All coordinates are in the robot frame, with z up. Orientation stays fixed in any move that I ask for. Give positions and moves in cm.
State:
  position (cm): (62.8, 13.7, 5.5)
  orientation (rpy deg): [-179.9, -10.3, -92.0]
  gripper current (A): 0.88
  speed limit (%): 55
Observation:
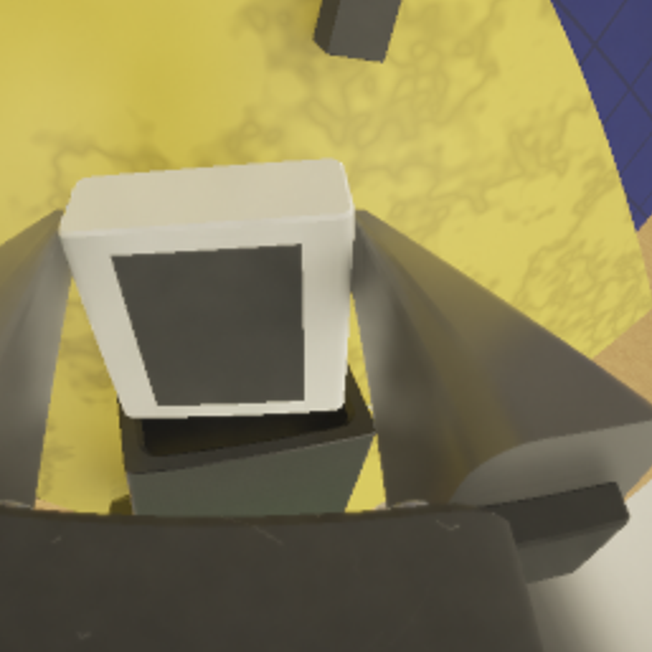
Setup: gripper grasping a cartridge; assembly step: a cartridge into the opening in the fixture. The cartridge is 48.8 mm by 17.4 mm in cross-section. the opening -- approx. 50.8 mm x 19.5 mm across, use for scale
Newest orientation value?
[-179.9, -10.3, -92.0]
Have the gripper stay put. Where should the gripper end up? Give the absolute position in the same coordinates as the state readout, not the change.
(62.8, 13.7, 5.5)
